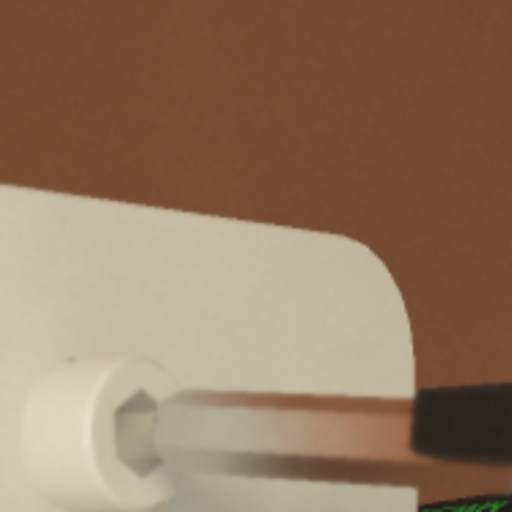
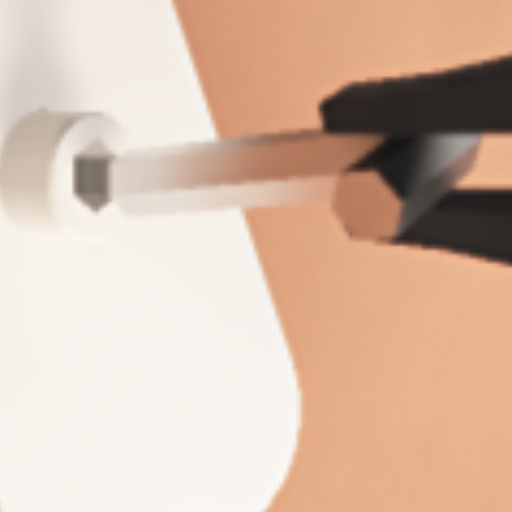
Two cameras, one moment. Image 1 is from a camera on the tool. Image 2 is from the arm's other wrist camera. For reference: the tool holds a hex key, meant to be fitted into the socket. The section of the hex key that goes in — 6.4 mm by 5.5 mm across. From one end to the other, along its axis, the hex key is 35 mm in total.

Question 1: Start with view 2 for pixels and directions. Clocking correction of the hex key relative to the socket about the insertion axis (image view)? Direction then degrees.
CCW 8 deg
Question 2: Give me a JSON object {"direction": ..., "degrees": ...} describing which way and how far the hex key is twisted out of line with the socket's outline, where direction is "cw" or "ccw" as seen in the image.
{"direction": "cw", "degrees": 8}
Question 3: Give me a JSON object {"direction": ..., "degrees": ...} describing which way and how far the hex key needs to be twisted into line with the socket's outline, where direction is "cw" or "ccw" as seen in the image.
{"direction": "ccw", "degrees": 8}
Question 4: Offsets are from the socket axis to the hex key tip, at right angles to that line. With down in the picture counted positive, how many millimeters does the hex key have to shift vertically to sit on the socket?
-0.6 mm
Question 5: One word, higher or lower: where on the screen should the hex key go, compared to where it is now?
higher
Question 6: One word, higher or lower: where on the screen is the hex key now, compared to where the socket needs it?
lower
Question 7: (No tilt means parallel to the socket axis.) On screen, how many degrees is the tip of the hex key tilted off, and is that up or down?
6°, down
